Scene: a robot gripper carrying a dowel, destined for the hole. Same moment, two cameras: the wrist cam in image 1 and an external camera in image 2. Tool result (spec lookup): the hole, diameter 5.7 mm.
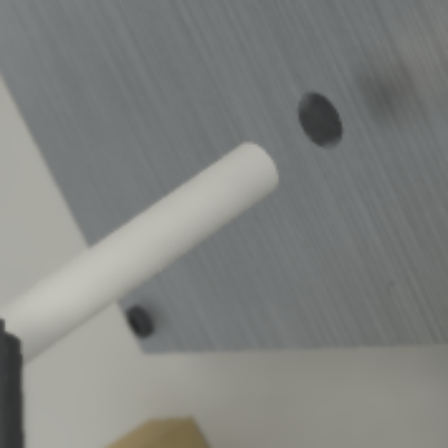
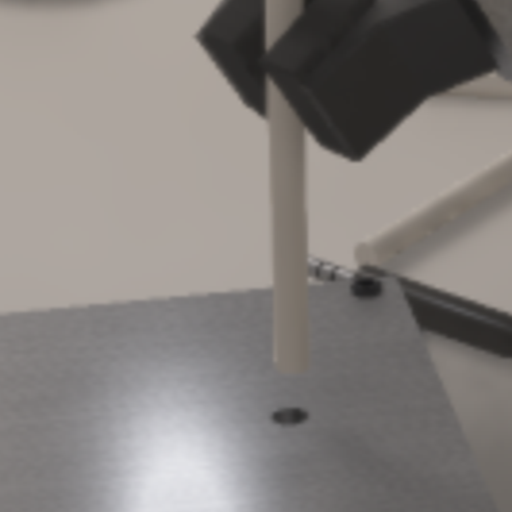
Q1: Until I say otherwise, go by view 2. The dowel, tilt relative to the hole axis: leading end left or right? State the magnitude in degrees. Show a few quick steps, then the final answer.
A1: Leading end at [292, 367]
50 mm back along its center line: [284, 11]
If it were straight, that would be at [265, 17]
The difference has a component of 19.5 px right
At about 7.49 px/mm, that's 19.5 / 7.49 = 2.6 mm
Its tail end leans asin(2.6 / 50) = 3° that way, so its leading end points left
Final answer: Left, 3°
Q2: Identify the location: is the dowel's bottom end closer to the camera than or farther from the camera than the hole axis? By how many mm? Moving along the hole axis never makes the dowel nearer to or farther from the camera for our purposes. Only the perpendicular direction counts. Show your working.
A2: View 2: leading end at [292, 367], hole at [290, 416]
View 1: leading end at [257, 167], hole at [319, 120]
Let g be the gap along the axis, d the offset away from view 2's camera, and s the offset to the right in view 2
s ≈ 0.8 mm
In view 2 it looks 6.9 mm out along the axis: 0.9 g + 0.43 d = 6.9
In view 1 it looks 6.5 mm out along the axis: 0.82 g - 0.56 d + 0.13 s = 6.5
Solving: g = 7.7 mm, d = -0.1 mm
Final answer: Closer, 0.1 mm
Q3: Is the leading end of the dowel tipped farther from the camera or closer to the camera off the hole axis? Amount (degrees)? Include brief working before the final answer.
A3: If it were straight, the dowel would be seen about 66° from end-on
It's seen about 69° from end-on
Its tail end leans 69 - 66 = 3° farther from the camera, so its leading end points closer to the camera
Final answer: Closer, 3°
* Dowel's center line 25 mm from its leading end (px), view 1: [45, 314]
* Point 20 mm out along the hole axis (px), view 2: [279, 286]
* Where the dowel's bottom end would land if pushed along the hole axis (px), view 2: [295, 416]
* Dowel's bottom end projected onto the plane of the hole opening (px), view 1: [321, 129]
